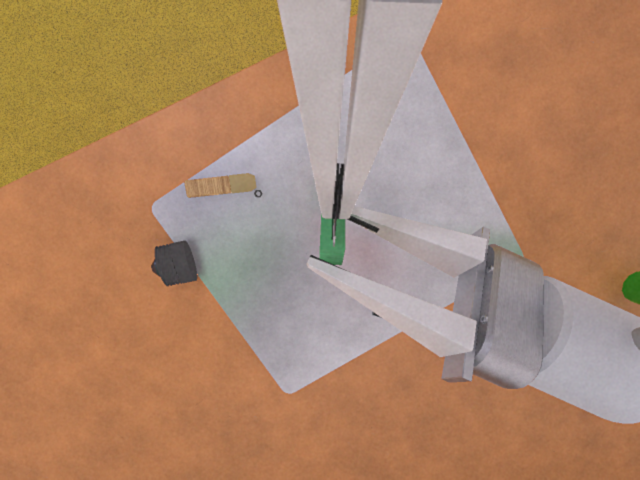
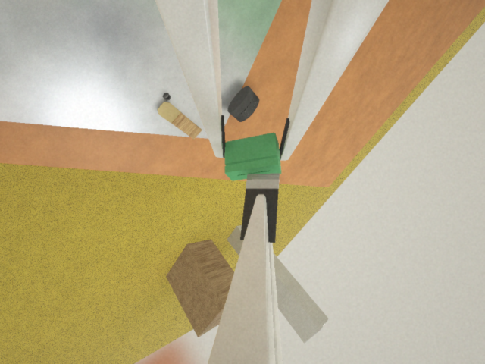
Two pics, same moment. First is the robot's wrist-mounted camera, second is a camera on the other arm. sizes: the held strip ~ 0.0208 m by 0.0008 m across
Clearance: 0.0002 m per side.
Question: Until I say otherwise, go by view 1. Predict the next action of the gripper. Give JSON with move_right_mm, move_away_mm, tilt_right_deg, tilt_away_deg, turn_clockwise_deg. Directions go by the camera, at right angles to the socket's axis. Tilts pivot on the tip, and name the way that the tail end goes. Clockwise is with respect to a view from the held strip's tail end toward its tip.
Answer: {"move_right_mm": -1.0, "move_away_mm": 6.4, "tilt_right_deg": 1, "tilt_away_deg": -8, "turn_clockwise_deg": 0}
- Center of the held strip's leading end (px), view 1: (334, 231)
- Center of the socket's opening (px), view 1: (333, 223)
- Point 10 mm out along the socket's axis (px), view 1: (334, 214)
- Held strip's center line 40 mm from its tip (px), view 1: (338, 181)
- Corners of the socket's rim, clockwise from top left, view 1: (332, 208), (334, 208), (333, 239), (331, 239)
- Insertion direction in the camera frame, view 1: [-0.01, 0.45, 0.89]
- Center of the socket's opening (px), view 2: (253, 173)
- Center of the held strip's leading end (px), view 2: (263, 173)
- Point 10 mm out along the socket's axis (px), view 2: (254, 187)
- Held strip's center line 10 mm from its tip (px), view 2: (261, 188)
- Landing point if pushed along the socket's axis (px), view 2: (263, 171)
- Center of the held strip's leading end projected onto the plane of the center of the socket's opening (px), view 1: (333, 233)
